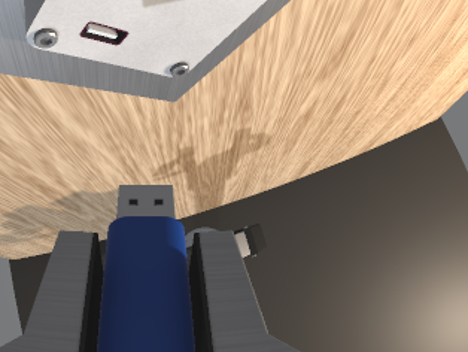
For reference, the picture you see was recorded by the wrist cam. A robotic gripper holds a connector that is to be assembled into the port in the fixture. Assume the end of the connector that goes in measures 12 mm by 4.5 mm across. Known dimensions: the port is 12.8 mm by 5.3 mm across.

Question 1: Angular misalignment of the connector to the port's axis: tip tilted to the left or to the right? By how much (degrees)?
right, 10°

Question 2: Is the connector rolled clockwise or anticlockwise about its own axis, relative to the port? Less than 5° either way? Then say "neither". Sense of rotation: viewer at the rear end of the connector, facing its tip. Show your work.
Across its tip, its midline runs from (119, 191) to (172, 191)
Matched to the port, that would run from (122, 181) to (168, 201)
So it's rolled about 32° anticlockwise
Answer: anticlockwise

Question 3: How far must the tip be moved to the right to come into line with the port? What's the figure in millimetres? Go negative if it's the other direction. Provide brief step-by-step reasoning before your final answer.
Tip at (146, 191), port at (104, 33)
Gap along the axis ≈ 47.3 mm
Pushed straight in, it lands at (105, 34)
Its miss has a component of 0.4 px to the right
Scale that way ≈ 3.49 px/mm
Offset = 0.4 / 3.49 = 0.1 mm
Answer: -0.1

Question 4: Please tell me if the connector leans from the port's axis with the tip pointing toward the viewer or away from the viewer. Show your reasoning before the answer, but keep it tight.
If it were straight, the connector would be seen about 74° from end-on
It's seen about 43° from end-on
Its rear end leans 74 - 43 = 31° toward the viewer, so its tip points away from the viewer
Answer: away
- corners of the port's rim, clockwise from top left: (89, 22), (127, 33), (118, 44), (80, 35)
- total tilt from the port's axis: 33°
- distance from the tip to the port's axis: 0.3 mm
